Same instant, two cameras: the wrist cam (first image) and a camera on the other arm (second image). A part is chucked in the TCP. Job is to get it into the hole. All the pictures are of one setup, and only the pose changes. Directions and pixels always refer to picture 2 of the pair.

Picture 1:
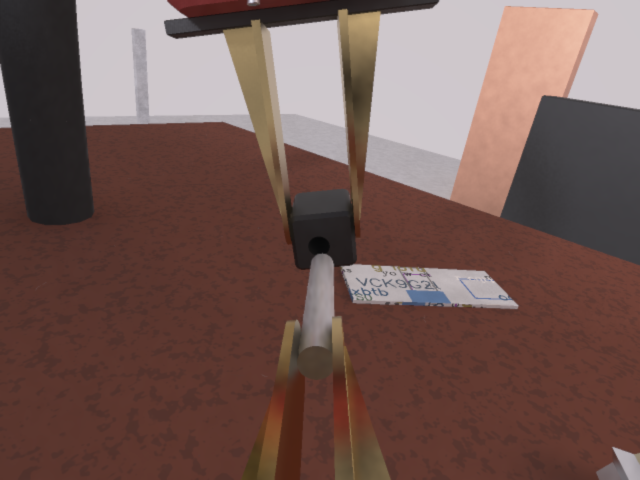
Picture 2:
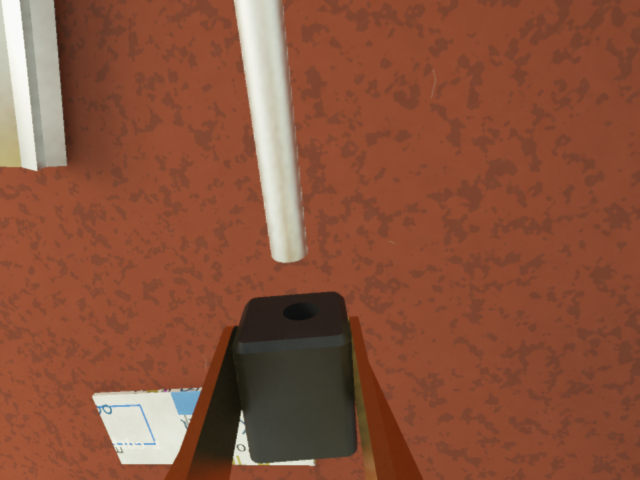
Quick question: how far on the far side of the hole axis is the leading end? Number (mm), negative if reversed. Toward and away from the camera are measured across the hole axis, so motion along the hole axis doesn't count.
0.9
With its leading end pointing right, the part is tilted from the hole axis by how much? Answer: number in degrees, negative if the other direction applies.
1
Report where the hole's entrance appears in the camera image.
[301, 311]
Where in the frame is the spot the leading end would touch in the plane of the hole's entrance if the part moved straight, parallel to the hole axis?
[295, 310]
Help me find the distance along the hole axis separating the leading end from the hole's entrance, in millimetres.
18.2

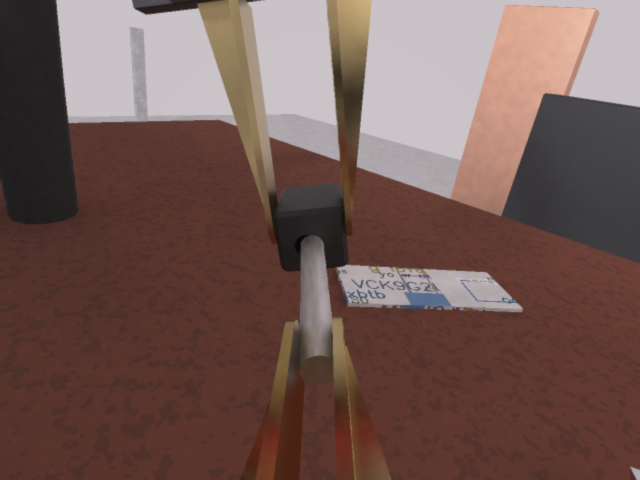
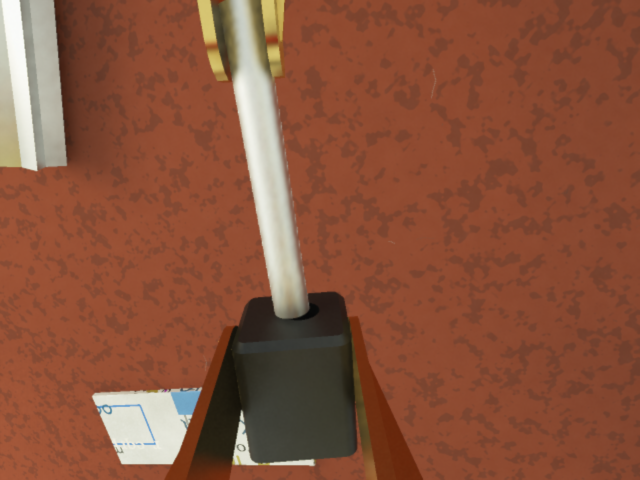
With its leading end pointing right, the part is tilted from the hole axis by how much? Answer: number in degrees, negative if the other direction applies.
3
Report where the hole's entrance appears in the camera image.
[301, 311]
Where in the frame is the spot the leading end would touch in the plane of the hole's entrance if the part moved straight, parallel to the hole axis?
[292, 311]
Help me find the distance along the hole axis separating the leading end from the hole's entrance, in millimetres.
0.7

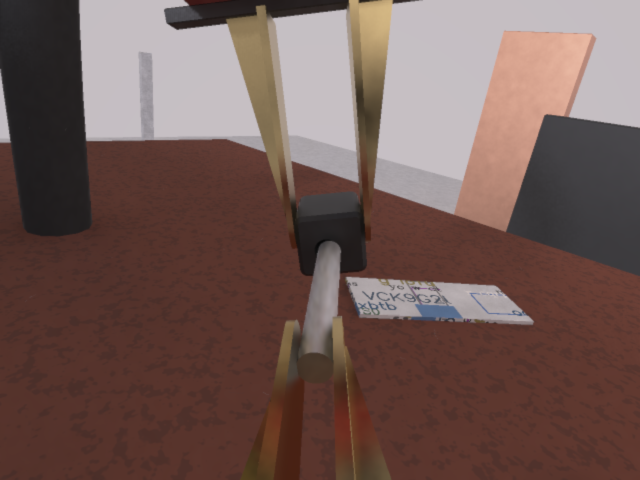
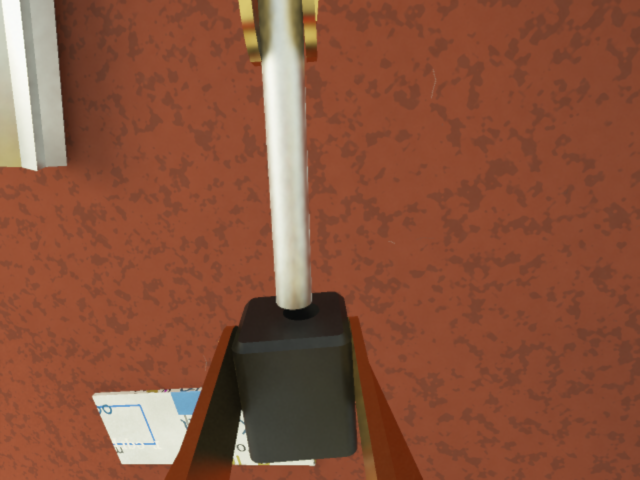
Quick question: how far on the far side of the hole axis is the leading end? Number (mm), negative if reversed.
-0.8
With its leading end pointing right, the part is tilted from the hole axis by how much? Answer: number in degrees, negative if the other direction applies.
-3
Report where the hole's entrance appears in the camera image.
[301, 311]
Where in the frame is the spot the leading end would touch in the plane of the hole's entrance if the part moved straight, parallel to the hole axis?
[295, 312]
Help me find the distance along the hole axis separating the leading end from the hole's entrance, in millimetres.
4.0

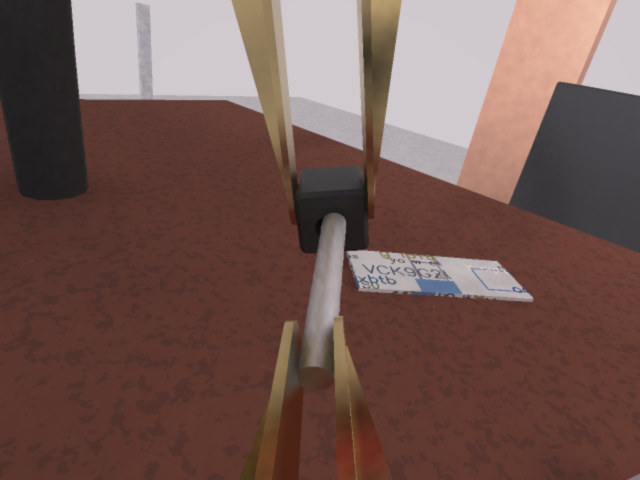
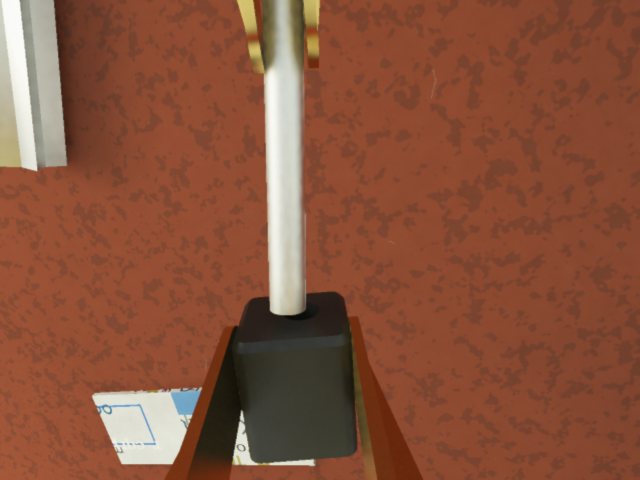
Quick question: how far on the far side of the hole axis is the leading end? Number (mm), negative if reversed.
-3.2
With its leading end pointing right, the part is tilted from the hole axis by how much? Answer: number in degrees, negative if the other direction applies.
-5
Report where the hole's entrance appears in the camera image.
[301, 311]
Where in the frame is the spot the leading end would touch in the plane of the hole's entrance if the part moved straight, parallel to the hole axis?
[289, 317]
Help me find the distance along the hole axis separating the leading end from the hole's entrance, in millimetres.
3.0

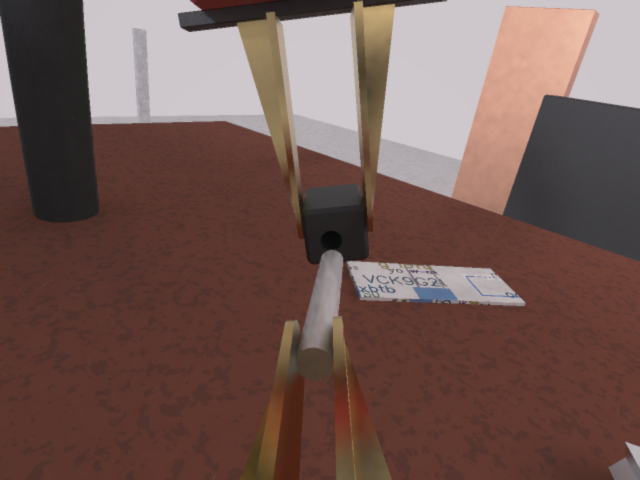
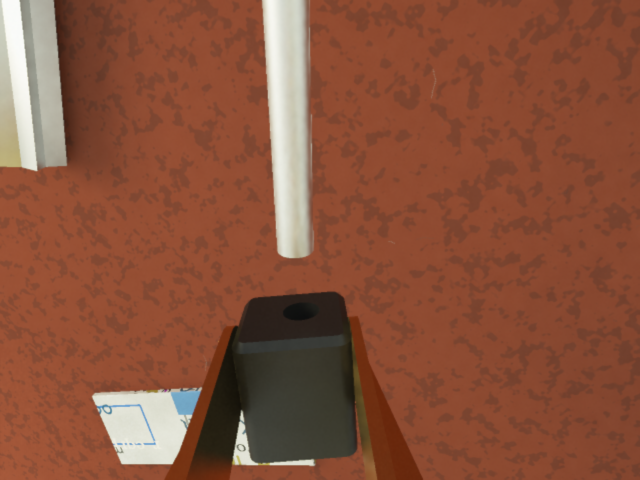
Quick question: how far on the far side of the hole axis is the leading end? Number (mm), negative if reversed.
1.6
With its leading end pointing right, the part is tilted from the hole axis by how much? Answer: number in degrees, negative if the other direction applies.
-3
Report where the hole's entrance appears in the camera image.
[301, 311]
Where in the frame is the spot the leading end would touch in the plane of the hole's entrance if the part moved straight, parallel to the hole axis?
[301, 308]
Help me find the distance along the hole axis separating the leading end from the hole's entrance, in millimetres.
18.8

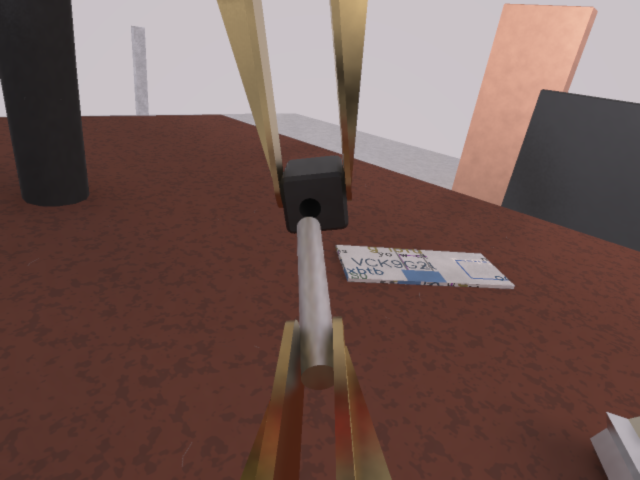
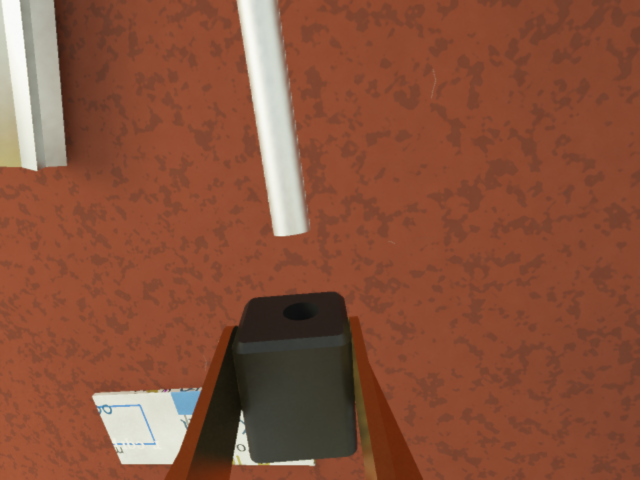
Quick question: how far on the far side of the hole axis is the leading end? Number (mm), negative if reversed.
-0.1
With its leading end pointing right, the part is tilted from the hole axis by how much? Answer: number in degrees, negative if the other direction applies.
3
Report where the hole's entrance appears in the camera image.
[301, 311]
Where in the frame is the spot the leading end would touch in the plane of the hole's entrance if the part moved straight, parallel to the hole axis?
[300, 311]
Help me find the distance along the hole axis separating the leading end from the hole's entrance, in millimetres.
24.6
